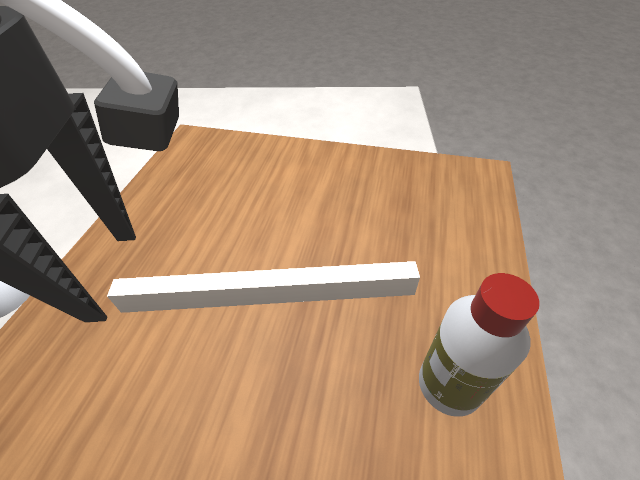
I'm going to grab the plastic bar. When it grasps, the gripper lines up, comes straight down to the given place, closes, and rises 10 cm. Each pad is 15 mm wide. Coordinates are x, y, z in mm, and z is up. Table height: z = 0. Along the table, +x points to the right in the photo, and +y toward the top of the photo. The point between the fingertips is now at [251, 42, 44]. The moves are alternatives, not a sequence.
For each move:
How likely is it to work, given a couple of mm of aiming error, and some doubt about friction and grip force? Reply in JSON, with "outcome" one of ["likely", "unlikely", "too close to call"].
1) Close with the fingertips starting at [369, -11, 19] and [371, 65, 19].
{"outcome": "too close to call"}
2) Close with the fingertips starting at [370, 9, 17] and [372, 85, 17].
{"outcome": "likely"}
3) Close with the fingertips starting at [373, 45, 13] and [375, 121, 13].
{"outcome": "unlikely"}
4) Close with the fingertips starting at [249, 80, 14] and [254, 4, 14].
{"outcome": "likely"}
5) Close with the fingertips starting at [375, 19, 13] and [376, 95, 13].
{"outcome": "likely"}
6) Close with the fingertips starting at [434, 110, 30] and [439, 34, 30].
{"outcome": "unlikely"}
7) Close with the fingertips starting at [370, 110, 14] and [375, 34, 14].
{"outcome": "likely"}
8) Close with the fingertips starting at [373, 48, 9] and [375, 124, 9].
{"outcome": "unlikely"}
